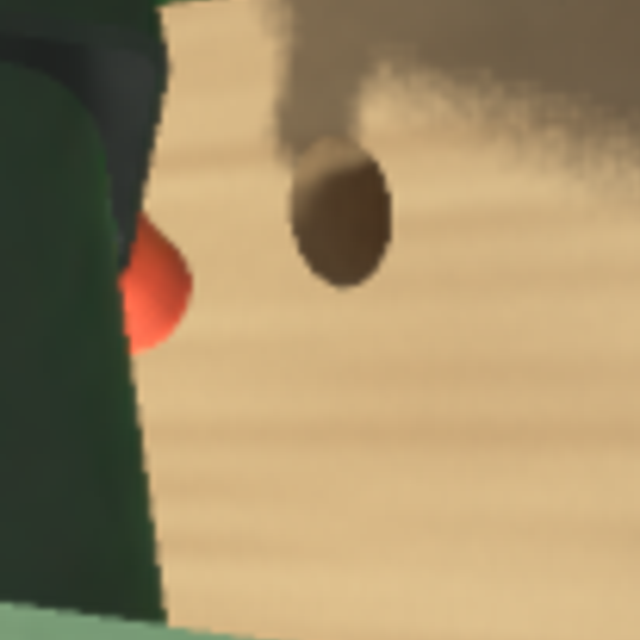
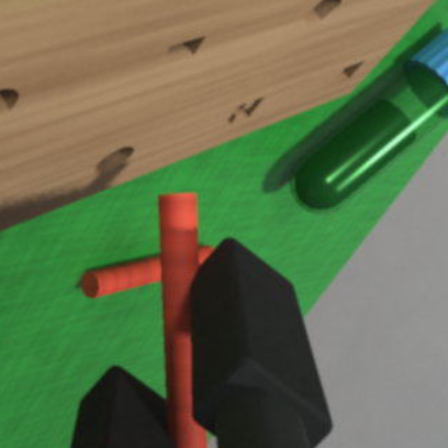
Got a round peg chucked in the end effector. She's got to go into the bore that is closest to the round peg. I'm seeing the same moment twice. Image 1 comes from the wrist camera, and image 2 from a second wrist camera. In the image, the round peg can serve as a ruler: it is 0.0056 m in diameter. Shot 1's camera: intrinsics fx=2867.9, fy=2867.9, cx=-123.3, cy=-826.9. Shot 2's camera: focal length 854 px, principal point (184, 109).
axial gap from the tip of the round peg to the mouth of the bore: 9.8 mm
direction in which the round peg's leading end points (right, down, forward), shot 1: [0.51, 0.69, 0.51]
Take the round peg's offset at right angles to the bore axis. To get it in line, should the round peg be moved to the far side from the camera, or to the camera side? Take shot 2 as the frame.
To the far side from the camera, 0.8 mm.
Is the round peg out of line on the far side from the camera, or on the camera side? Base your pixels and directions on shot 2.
On the camera side, 0.8 mm.
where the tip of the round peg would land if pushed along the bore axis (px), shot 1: (289, 292)
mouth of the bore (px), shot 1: (339, 211)
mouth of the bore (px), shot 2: (114, 160)
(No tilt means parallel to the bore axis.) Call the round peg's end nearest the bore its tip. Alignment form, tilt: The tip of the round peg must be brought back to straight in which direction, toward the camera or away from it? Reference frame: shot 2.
The tip must be brought back 15° away from the camera.
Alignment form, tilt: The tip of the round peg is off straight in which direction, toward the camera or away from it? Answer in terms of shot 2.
The tip is off straight by 15° toward the camera.
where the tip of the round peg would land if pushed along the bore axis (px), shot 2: (142, 140)
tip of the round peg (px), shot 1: (138, 295)
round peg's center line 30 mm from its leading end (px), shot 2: (185, 405)
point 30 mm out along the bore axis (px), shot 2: (222, 334)
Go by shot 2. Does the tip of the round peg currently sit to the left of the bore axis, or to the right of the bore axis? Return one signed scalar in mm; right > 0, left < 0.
5.2
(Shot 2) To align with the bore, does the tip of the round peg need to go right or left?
left
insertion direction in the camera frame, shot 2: [-0.53, -0.79, 0.32]
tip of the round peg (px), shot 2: (176, 193)
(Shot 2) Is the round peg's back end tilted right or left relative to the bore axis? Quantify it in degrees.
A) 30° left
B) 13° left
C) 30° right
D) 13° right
A
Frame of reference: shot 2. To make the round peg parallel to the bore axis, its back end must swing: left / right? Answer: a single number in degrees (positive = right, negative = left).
30
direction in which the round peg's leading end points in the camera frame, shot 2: [-0.04, -0.99, 0.10]
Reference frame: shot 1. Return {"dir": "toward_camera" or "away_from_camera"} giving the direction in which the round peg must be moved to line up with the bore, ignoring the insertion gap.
{"dir": "toward_camera"}
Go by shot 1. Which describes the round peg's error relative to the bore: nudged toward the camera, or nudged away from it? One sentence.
It's nudged away from the camera.
